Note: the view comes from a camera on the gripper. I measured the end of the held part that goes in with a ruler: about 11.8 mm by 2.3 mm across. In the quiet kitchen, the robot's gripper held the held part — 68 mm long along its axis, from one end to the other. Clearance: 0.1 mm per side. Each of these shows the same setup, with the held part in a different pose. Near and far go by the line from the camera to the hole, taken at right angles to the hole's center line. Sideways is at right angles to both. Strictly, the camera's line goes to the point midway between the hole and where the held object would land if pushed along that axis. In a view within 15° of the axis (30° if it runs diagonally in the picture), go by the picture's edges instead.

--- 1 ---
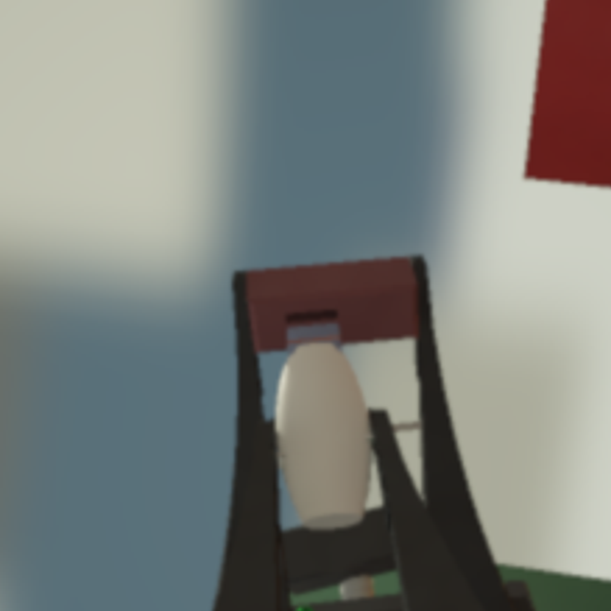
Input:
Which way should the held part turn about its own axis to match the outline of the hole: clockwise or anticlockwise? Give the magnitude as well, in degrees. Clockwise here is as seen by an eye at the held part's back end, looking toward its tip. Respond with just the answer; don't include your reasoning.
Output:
0°
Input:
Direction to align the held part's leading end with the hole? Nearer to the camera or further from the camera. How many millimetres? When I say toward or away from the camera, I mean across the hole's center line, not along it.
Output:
0 mm
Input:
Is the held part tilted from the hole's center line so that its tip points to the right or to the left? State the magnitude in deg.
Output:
0°
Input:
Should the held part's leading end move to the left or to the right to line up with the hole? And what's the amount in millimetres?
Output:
0 mm
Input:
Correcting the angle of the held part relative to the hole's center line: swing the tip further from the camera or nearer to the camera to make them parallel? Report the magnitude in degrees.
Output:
0°
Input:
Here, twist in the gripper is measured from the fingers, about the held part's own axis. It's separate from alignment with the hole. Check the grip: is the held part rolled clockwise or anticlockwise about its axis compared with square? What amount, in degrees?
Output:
0°
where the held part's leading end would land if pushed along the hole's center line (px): [311, 316]
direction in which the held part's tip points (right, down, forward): [-0.12, -0.60, 0.79]

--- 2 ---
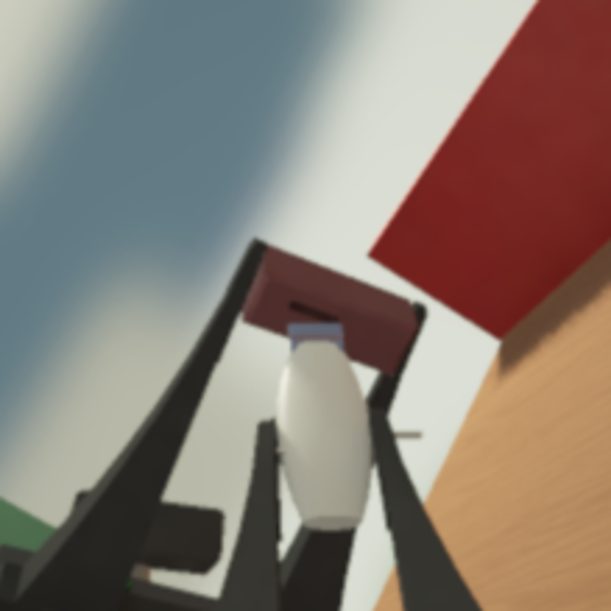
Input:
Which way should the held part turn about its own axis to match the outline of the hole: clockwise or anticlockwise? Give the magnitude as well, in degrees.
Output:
clockwise, 22°
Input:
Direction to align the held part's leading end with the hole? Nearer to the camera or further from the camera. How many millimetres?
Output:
0 mm
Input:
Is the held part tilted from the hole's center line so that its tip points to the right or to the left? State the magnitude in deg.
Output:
0°
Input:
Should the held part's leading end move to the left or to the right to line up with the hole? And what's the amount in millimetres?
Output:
0 mm
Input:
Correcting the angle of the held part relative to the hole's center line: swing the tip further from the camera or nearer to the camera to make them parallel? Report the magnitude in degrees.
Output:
further, 1°
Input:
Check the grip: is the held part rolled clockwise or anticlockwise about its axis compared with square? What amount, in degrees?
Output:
clockwise, 7°
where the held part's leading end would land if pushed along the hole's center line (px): [313, 312]
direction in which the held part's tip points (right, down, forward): [-0.11, -0.61, 0.79]

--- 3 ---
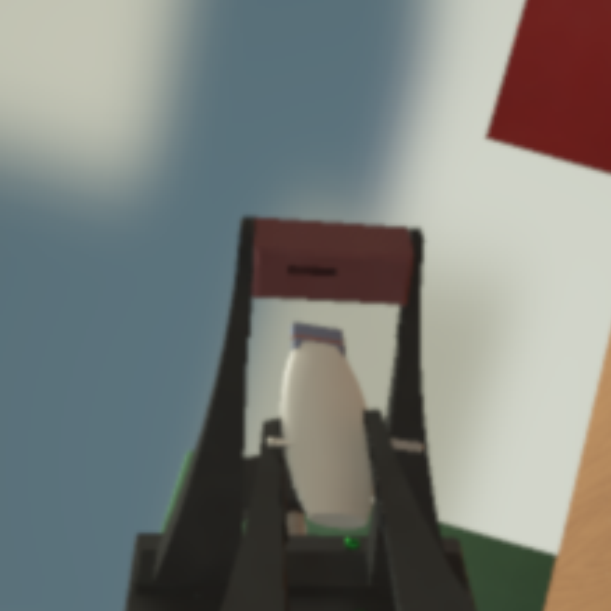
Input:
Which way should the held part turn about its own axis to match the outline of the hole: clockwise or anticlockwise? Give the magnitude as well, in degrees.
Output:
anticlockwise, 7°
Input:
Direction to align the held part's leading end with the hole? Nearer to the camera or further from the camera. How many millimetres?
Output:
0 mm
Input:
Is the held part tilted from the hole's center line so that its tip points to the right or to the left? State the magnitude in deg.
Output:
left, 1°
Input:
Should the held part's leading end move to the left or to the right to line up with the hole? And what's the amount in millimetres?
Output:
0 mm
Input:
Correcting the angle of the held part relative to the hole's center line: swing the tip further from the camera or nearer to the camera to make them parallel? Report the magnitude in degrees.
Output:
nearer, 4°
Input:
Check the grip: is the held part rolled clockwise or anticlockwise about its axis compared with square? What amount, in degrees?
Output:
clockwise, 16°
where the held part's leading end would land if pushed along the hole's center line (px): [312, 271]
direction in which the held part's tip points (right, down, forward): [-0.12, -0.60, 0.79]

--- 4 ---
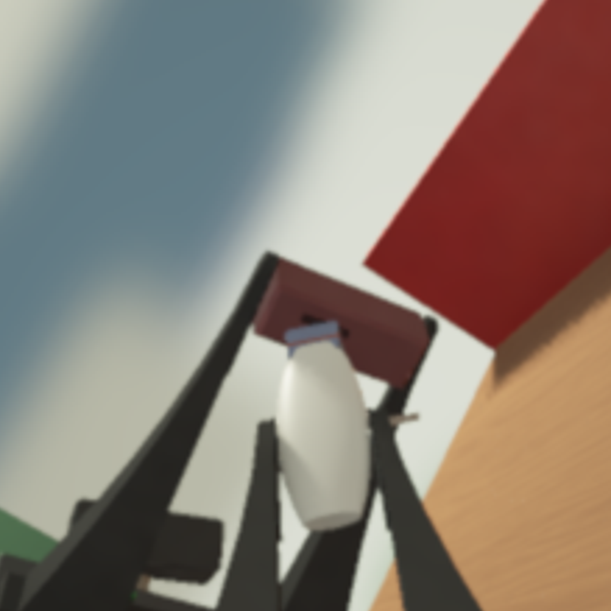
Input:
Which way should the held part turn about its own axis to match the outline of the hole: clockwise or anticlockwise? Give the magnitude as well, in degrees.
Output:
clockwise, 36°
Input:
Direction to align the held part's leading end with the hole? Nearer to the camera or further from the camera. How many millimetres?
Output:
further, 2 mm
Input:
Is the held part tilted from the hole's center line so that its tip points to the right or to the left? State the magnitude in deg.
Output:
0°
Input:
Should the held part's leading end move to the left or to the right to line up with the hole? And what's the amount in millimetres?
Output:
right, 3 mm
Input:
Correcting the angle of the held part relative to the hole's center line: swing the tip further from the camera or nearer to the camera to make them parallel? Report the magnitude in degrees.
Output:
0°
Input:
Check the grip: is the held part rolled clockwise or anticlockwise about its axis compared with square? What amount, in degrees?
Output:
anticlockwise, 7°
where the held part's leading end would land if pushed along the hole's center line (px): [311, 321]
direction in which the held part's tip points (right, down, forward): [-0.12, -0.59, 0.80]

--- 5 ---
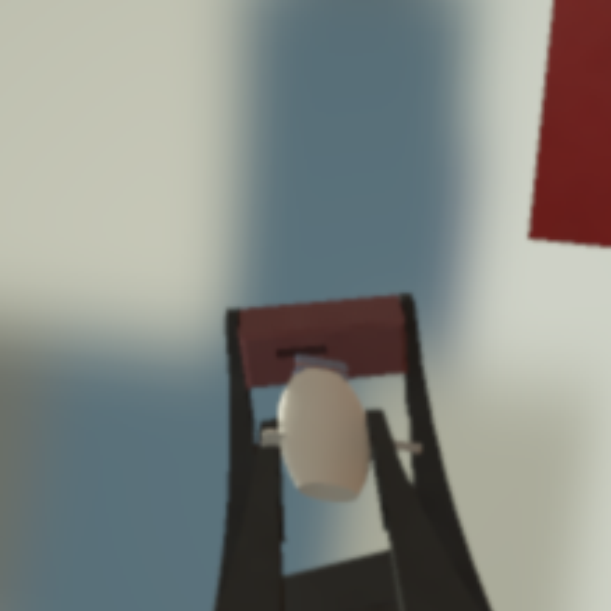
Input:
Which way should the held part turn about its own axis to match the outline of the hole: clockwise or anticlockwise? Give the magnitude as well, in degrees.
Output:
anticlockwise, 16°
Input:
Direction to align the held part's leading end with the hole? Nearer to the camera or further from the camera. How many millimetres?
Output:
0 mm
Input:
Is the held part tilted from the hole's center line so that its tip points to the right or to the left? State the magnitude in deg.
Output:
right, 1°
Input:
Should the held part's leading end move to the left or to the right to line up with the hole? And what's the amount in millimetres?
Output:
left, 4 mm
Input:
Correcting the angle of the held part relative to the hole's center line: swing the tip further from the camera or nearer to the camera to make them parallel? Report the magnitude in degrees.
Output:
nearer, 9°
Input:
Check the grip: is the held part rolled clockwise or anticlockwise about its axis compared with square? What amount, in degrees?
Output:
clockwise, 16°
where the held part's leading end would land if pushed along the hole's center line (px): [319, 348]
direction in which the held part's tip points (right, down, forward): [-0.09, -0.42, 0.90]

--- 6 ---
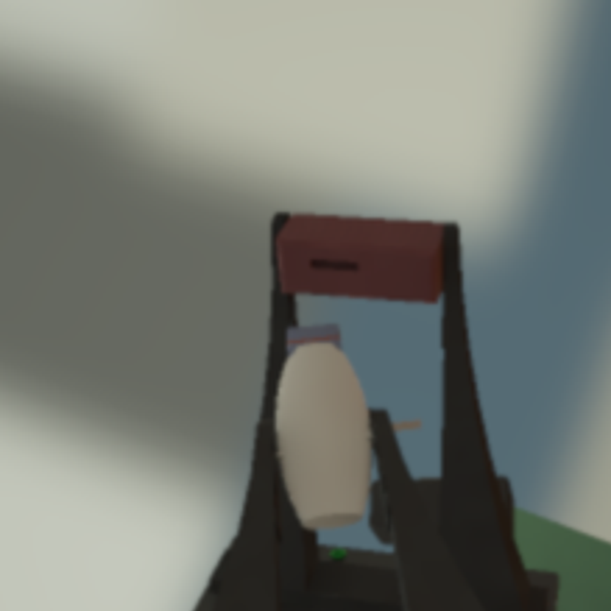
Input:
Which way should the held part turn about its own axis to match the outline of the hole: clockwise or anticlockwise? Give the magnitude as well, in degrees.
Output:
clockwise, 2°
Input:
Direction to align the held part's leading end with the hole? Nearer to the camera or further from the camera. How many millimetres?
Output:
nearer, 5 mm
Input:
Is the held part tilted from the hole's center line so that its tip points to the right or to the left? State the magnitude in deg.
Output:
left, 15°
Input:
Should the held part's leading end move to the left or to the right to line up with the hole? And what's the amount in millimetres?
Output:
left, 3 mm
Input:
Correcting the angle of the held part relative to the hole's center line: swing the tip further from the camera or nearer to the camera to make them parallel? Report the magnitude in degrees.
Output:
nearer, 10°
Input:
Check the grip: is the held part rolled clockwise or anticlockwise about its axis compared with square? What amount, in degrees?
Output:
anticlockwise, 1°
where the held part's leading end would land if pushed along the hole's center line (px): [336, 285]
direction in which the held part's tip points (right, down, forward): [-0.12, -0.60, 0.79]

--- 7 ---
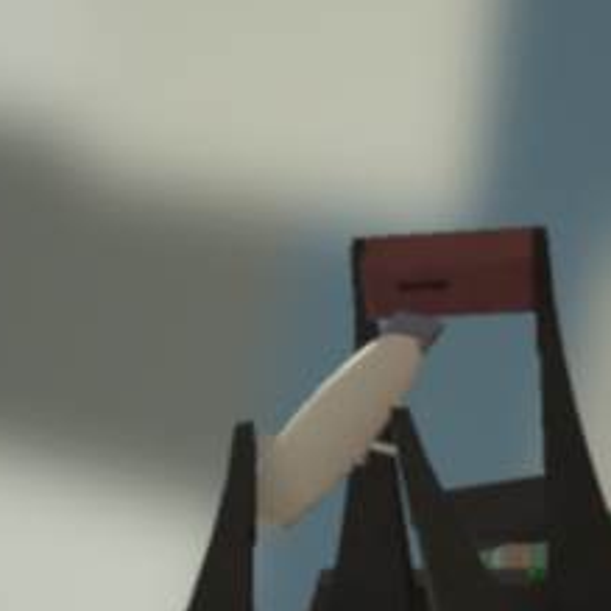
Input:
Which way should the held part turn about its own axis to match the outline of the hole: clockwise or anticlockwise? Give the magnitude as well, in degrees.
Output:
anticlockwise, 3°
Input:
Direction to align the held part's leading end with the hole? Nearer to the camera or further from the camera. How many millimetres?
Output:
nearer, 1 mm
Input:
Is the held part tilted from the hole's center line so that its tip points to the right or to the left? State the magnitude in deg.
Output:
right, 19°
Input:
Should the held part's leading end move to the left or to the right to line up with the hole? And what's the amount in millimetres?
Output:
left, 1 mm
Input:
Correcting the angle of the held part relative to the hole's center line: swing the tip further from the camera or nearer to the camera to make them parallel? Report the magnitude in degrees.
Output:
further, 7°
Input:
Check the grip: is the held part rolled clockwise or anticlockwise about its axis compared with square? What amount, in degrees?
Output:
anticlockwise, 4°
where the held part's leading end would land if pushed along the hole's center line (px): [426, 291]
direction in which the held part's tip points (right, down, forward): [0.44, -0.62, 0.64]

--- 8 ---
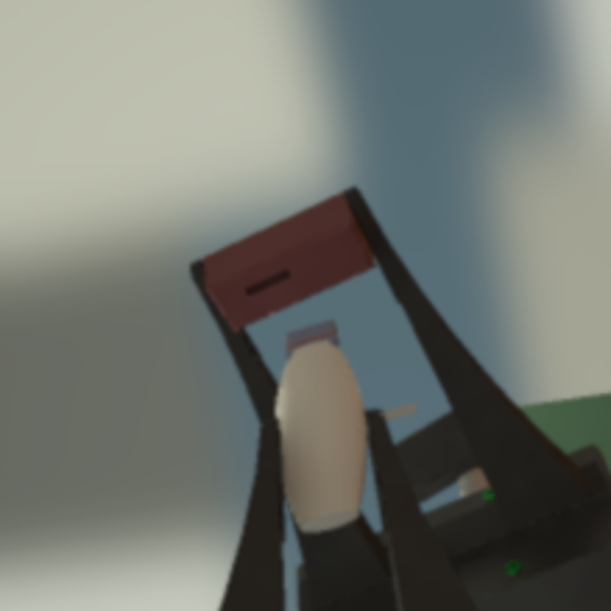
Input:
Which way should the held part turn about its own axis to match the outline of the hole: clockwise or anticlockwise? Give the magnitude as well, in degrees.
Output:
anticlockwise, 8°
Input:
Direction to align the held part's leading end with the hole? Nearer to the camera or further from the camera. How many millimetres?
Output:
nearer, 1 mm
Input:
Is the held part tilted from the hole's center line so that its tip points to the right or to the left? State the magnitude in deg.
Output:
right, 2°
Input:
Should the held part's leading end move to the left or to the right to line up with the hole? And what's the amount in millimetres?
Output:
left, 9 mm
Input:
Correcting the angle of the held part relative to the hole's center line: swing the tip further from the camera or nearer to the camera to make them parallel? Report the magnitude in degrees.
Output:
nearer, 5°
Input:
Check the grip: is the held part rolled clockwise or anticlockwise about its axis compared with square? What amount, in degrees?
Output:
anticlockwise, 13°
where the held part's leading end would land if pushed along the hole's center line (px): [303, 282]
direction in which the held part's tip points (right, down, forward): [-0.12, -0.60, 0.79]
